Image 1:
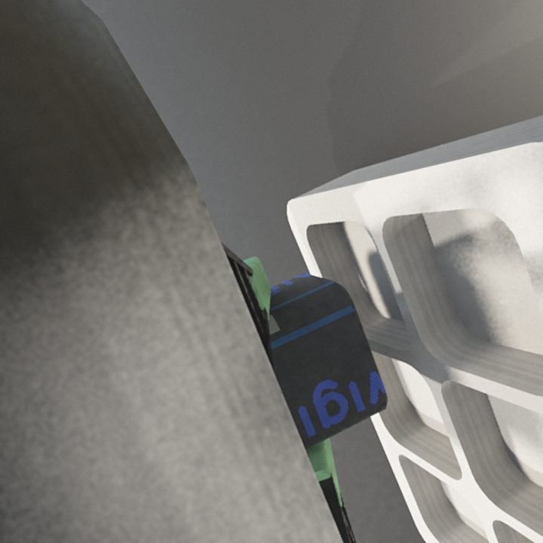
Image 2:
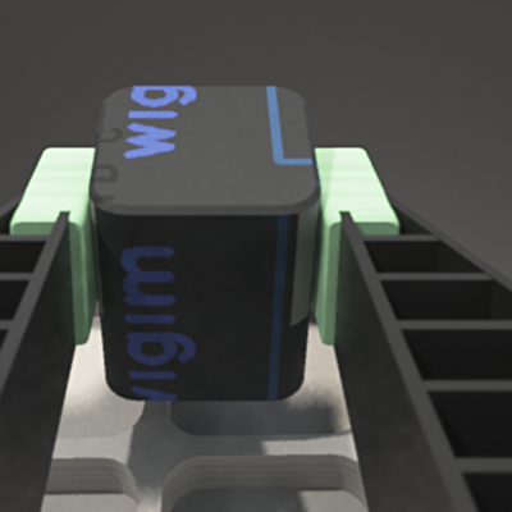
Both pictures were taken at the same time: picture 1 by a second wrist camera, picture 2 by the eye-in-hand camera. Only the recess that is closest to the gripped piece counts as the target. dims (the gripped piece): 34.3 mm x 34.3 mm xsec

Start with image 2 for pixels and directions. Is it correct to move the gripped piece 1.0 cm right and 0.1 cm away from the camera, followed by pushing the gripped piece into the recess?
Not yet. Tilt the gripped piece's rear end 2° left and 7° toward the camera, pivoting on its leading end. Then make that move, and guide it straight in.
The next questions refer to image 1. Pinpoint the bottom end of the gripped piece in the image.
(343, 334)
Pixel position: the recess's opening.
(353, 284)
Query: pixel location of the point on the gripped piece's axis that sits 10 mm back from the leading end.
(310, 350)
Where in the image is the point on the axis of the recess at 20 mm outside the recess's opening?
(290, 318)
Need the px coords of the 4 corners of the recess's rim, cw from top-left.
(300, 225), (364, 218), (417, 356), (344, 331)
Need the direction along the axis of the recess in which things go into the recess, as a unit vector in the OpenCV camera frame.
[0.85, -0.44, 0.28]
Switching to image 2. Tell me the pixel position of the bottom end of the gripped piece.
(204, 330)
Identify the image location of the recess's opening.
(262, 350)
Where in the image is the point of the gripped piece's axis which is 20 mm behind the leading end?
(204, 246)
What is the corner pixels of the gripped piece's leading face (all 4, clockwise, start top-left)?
(121, 269), (287, 269), (301, 400), (108, 400)
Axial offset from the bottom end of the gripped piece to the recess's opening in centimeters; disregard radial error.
0.9 cm
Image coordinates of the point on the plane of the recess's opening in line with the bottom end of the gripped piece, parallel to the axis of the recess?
(206, 358)
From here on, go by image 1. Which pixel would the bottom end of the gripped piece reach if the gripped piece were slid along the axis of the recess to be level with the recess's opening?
(370, 319)
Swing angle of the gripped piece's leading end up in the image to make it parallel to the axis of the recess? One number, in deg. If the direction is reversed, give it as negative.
5
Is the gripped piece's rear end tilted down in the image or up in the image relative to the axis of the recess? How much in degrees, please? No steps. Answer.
5° up
